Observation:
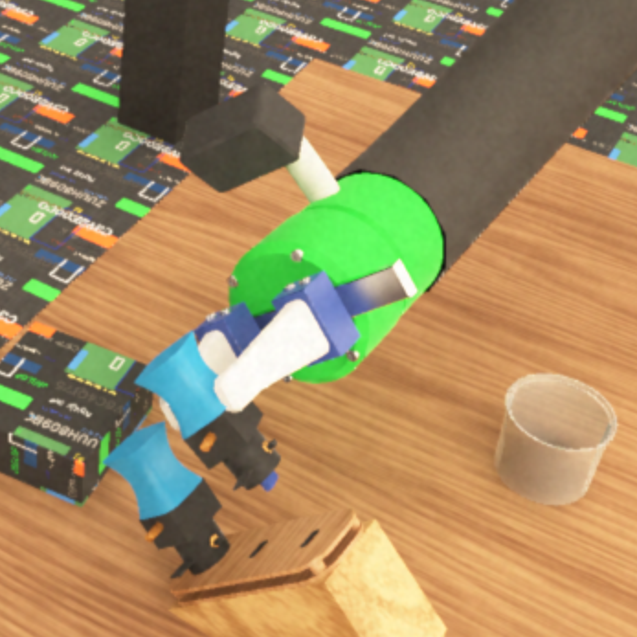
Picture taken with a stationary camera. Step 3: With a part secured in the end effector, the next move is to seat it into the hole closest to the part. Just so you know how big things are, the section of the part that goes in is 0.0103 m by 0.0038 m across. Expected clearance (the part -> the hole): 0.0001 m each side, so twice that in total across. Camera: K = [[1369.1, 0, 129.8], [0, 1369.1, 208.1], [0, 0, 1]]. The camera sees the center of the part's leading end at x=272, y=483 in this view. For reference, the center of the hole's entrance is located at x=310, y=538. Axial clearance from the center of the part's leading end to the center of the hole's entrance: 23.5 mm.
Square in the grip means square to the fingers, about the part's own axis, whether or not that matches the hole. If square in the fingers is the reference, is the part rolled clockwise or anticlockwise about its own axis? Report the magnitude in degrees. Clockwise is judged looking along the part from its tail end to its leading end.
Unclear from this view: probably between 5° anticlockwise and 35° anticlockwise. A closer look or another angle would help.
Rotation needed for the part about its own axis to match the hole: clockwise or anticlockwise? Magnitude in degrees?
Hard to tell from this view: somewhere between 34° clockwise and 4° clockwise. A closer look or another angle would help.
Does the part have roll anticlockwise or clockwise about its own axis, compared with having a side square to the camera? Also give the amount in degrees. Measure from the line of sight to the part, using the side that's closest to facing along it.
Hard to tell from this view: somewhere between 46° clockwise and 16° clockwise. A closer look or another angle would help.
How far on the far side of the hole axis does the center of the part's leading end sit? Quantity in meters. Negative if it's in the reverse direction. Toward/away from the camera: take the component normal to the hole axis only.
0.0021
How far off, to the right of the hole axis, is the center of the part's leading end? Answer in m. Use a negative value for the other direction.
-0.0005
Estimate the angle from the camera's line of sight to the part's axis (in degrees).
76°
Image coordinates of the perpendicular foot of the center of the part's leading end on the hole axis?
x=274, y=484
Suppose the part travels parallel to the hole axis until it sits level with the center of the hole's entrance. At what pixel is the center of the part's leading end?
x=307, y=537
